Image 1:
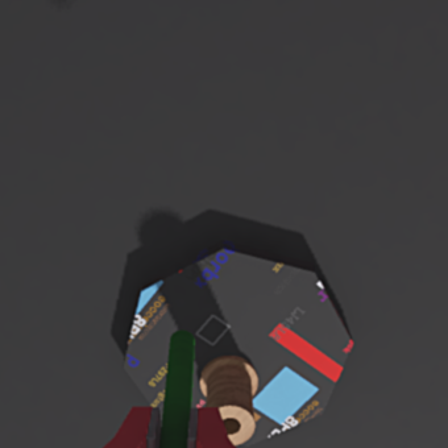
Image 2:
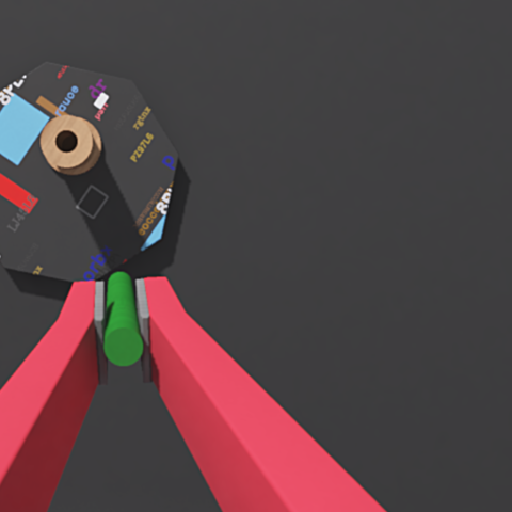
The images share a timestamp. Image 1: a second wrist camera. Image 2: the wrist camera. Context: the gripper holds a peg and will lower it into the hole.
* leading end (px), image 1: [182, 340]
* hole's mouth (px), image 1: [230, 426]
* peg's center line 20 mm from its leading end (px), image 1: [179, 382]
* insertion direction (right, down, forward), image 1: [0.01, -0.57, 0.82]
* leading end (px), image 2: [120, 283]
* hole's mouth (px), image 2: [66, 141]
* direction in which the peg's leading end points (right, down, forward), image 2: [0.00, -0.04, 1.00]
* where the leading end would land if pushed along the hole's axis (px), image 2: [119, 274]
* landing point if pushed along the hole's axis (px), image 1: [184, 310]

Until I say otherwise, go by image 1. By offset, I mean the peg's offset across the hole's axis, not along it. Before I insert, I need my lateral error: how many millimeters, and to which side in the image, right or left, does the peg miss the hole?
14.1 mm, left

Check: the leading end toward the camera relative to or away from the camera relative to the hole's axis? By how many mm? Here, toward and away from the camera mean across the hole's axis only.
40.6 mm toward

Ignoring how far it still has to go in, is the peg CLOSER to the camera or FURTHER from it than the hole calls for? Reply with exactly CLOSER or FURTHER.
CLOSER

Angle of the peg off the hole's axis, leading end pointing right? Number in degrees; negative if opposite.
0

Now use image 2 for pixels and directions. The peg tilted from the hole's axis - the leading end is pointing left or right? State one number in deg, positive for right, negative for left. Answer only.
0
